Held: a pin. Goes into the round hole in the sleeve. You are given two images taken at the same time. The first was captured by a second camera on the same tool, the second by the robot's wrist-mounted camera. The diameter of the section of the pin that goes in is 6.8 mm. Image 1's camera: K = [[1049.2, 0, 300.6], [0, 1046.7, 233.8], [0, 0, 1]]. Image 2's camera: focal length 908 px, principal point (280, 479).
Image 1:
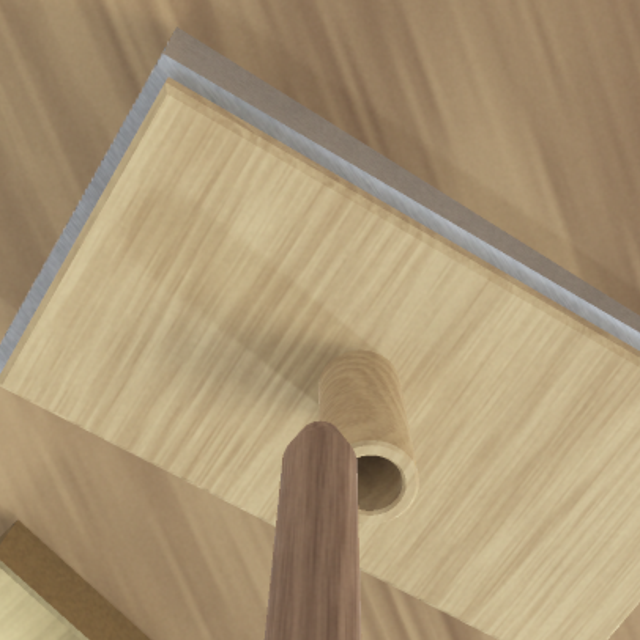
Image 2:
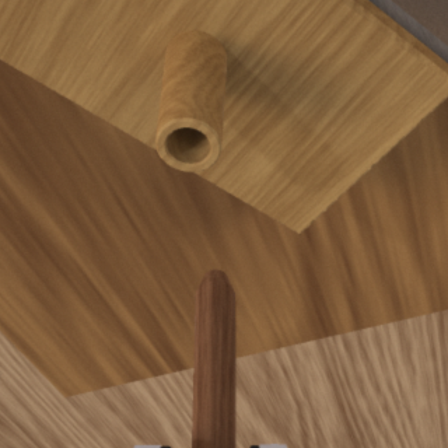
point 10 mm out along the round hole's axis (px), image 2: (184, 189)
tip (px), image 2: (215, 277)
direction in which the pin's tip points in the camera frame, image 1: [0.04, -0.34, 0.94]
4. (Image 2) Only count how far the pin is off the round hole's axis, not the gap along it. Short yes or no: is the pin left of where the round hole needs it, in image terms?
No
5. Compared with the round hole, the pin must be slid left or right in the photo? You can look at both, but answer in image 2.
Left
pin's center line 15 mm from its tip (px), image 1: (316, 536)
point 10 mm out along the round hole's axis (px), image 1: (376, 539)
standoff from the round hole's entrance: 14.8 mm
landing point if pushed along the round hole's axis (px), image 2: (219, 216)
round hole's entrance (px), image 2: (188, 147)
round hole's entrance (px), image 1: (370, 485)
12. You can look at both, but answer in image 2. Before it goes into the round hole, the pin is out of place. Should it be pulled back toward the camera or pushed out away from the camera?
Pulled back
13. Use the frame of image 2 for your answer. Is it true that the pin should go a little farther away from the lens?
No
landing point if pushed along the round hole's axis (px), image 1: (318, 368)
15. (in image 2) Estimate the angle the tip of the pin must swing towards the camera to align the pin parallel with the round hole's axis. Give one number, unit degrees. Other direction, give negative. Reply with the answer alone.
0
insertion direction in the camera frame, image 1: [0.00, -0.33, 0.94]
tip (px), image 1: (320, 439)
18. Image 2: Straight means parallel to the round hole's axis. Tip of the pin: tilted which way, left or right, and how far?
2° to the left
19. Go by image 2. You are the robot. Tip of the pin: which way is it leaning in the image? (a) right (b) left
b
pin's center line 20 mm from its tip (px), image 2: (214, 371)
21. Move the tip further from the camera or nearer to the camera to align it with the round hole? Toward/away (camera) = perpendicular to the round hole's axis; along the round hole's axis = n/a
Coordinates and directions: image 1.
further
